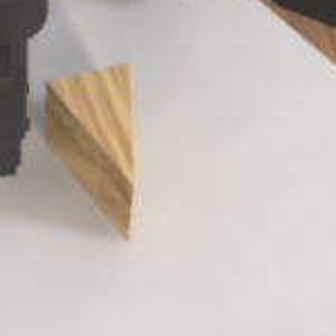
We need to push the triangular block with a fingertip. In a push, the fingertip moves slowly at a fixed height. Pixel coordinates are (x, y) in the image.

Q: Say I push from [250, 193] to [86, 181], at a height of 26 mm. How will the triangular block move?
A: It slides, and turns clockwise by about 50° (seen from above).
